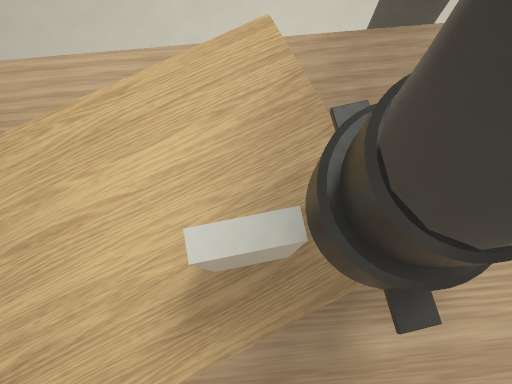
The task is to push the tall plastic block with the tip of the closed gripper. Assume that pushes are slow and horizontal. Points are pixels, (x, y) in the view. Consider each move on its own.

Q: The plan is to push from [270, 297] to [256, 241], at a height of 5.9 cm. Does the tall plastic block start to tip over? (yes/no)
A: yes

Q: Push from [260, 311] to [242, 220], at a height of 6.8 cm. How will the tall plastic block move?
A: It starts to tip over.

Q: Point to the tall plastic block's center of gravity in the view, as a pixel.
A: [247, 246]
